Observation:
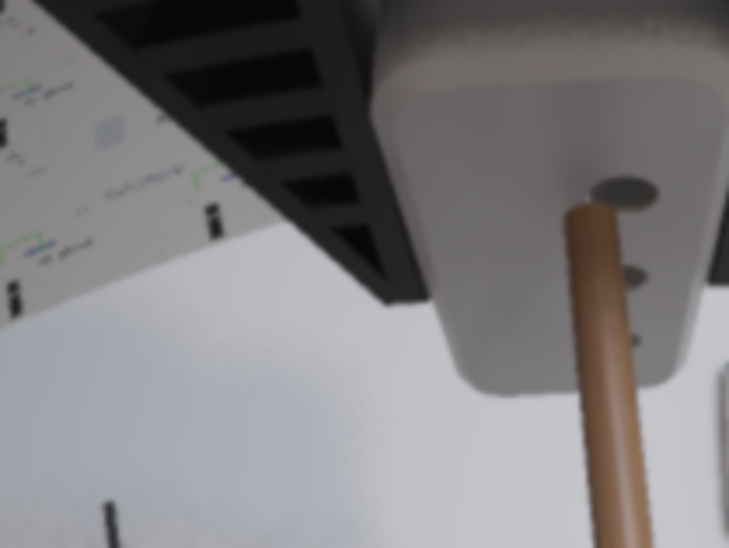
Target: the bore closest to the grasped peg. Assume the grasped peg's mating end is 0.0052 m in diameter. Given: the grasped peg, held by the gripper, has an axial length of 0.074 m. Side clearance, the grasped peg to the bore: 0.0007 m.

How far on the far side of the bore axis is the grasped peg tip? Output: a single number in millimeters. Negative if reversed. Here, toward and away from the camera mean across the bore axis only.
0
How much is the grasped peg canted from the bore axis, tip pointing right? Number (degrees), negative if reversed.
-2
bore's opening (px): (623, 196)
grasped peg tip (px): (590, 217)
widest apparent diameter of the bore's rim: 70 px
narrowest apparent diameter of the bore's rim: 37 px
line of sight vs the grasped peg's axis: 58 degrees
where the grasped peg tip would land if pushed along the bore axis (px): (589, 200)
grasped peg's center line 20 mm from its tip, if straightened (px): (601, 412)
